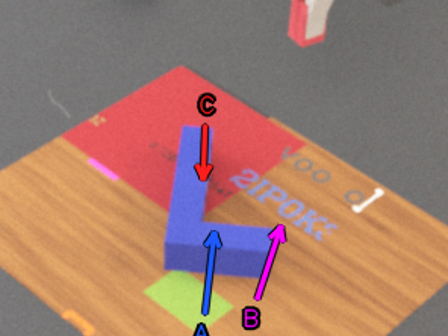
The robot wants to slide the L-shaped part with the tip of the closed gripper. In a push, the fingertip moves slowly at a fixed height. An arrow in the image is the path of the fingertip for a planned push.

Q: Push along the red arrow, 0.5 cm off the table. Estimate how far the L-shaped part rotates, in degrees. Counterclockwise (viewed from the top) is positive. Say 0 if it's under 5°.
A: 0

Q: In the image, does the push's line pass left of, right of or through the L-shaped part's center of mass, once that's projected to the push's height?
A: Through it

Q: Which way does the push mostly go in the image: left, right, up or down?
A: down

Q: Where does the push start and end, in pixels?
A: From [205, 126] to [203, 178]
